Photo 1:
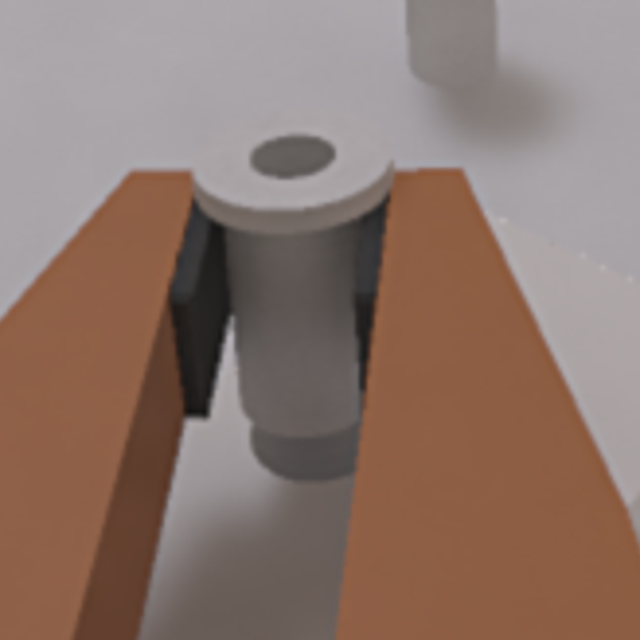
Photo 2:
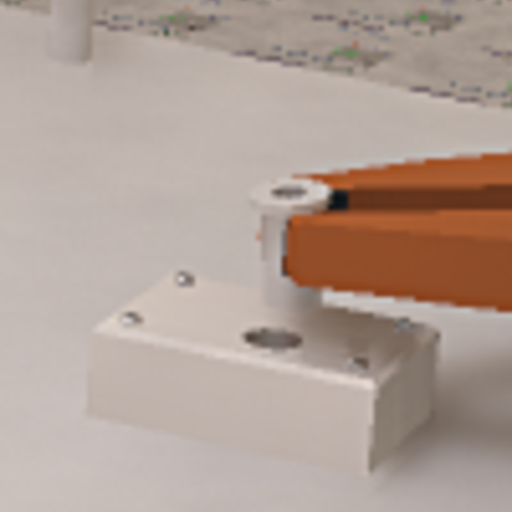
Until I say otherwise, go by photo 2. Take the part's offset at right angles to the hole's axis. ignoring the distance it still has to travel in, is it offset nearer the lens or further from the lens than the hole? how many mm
further from the lens, 1.2 mm
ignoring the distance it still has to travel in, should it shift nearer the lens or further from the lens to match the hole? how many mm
nearer the lens, 1.2 mm
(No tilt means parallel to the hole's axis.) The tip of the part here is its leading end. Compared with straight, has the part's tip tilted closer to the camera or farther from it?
Farther from the camera.
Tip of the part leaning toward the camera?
No
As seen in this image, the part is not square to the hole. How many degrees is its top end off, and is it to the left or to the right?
7 degrees, to the left
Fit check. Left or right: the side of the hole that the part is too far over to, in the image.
Right
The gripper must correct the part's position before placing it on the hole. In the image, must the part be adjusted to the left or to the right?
To the left
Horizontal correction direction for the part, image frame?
left
